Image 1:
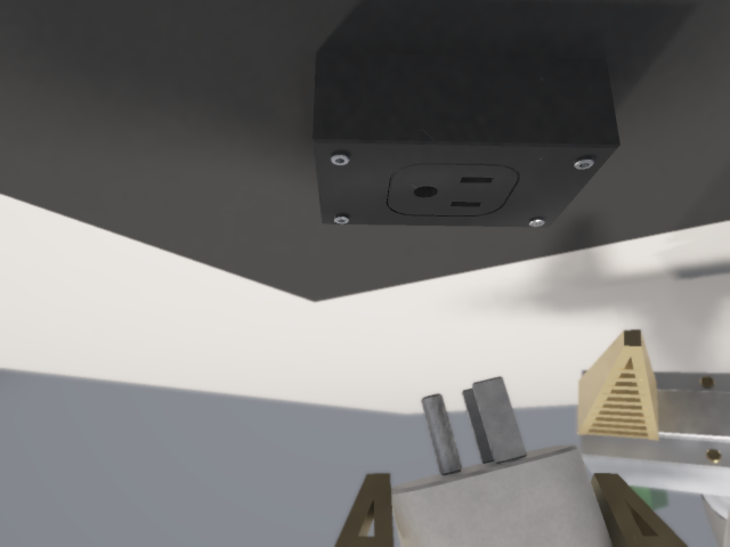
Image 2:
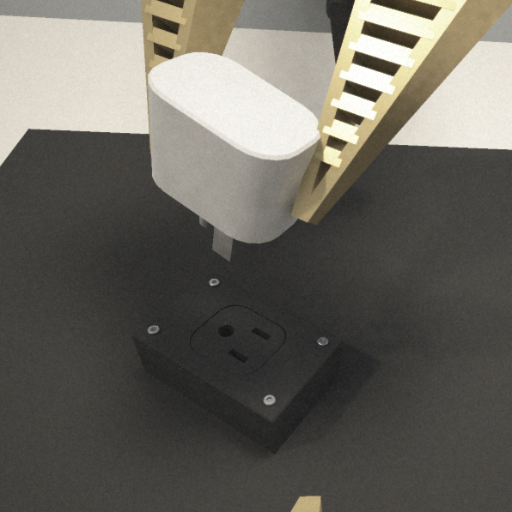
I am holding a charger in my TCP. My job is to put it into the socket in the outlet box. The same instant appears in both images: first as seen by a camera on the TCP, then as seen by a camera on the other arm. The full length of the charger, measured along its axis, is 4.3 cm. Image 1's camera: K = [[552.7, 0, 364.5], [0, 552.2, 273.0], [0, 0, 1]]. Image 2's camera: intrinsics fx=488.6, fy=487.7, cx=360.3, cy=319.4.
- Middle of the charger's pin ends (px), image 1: [457, 389]
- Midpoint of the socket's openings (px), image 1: [450, 192]
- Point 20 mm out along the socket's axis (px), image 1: [453, 271]
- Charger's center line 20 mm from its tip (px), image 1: [485, 486]
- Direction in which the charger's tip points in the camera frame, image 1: [-0.23, -0.92, 0.31]
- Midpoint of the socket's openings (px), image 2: [238, 338]
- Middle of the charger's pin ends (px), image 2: [223, 234]
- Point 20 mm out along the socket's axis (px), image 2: [233, 299]
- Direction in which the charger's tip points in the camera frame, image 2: [-0.30, 0.56, 0.77]
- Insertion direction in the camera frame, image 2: [-0.09, 0.67, 0.73]
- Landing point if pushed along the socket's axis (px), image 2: [237, 337]
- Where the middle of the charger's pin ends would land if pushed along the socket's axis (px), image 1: [447, 192]

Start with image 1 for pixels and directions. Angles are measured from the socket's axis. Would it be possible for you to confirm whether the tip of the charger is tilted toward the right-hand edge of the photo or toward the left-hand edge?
It is tilted toward the left-hand edge.

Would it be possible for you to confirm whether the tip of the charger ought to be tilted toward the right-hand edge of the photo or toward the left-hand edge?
It ought to be tilted toward the right-hand edge.

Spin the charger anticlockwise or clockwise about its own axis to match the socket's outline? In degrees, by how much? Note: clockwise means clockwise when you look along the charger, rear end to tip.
1.7° clockwise

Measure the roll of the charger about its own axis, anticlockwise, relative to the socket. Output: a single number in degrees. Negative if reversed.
1.7
